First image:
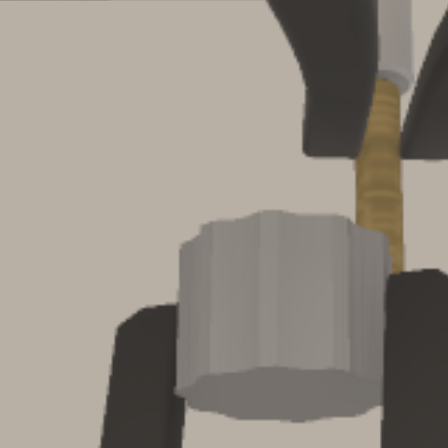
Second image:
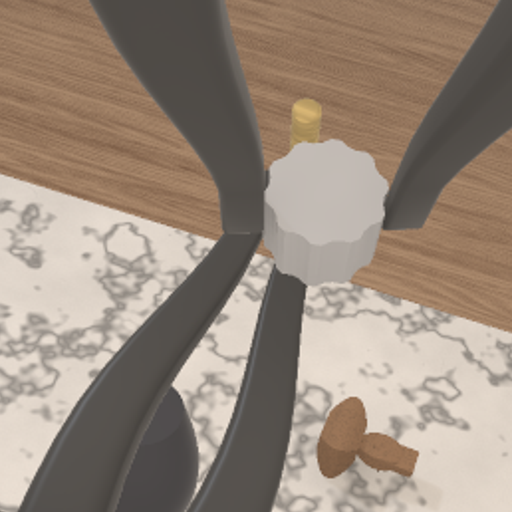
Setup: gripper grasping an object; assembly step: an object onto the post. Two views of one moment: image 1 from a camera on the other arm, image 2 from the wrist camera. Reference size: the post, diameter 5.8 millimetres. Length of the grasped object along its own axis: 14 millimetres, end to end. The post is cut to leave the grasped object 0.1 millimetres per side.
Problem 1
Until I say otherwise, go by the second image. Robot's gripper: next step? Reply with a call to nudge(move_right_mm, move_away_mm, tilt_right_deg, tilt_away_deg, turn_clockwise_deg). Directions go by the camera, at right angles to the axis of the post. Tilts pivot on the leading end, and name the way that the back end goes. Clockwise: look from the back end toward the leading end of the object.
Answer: nudge(-5.0, 28.8, 0, 0, 0)
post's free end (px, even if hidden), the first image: (381, 329)
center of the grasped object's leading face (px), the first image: (286, 253)
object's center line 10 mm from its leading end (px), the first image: (286, 352)
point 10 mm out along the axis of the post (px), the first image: (383, 410)
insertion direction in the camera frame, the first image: [0.00, -0.96, 0.27]
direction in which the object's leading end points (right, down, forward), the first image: [0.00, -0.96, 0.27]
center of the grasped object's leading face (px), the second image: (320, 236)
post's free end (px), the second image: (307, 107)
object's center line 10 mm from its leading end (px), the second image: (324, 205)
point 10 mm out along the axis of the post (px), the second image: (310, 71)
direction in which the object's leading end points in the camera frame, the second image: [-0.03, 0.35, 0.94]
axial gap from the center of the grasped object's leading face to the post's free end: 1.1 mm
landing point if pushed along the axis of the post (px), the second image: (319, 239)
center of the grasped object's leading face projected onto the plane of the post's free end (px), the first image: (286, 243)

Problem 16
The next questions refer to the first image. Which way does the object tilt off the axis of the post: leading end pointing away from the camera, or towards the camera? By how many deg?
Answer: 0°
